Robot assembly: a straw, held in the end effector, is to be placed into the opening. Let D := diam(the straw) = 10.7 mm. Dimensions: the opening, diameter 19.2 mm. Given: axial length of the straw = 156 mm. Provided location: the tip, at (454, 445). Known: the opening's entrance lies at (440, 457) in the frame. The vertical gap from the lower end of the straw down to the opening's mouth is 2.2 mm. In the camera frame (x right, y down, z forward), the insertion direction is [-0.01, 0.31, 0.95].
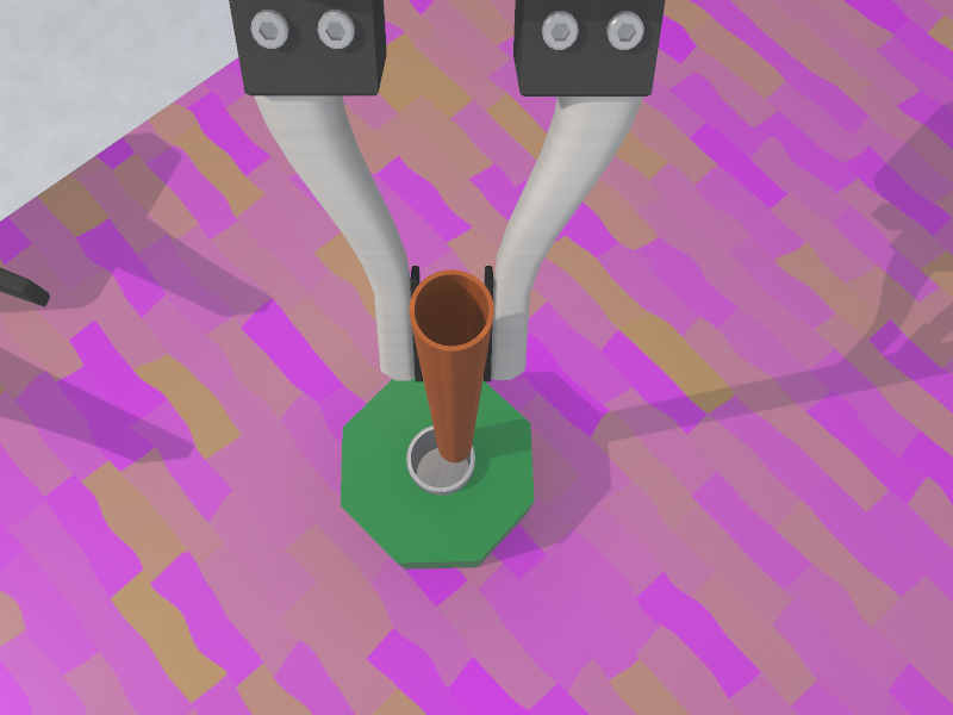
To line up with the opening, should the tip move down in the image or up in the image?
Down
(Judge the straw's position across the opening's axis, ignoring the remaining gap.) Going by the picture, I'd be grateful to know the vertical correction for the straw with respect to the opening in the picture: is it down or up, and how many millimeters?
Down, 3.4 mm
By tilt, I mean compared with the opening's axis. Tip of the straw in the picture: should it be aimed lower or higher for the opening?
lower
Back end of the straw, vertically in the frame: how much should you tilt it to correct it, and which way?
6°, up
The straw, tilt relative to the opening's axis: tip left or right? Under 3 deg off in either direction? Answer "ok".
ok
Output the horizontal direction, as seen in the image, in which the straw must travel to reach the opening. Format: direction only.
left
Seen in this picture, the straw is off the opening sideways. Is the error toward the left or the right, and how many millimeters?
Toward the right, 4.5 mm
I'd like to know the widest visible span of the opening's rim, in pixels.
60 px
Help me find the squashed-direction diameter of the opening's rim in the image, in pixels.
59 px
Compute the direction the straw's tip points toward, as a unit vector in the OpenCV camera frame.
[-0.02, 0.22, 0.98]
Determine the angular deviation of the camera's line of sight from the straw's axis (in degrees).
6 deg
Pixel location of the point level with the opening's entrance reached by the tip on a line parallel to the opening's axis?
(454, 447)
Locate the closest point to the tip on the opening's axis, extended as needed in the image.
(440, 456)
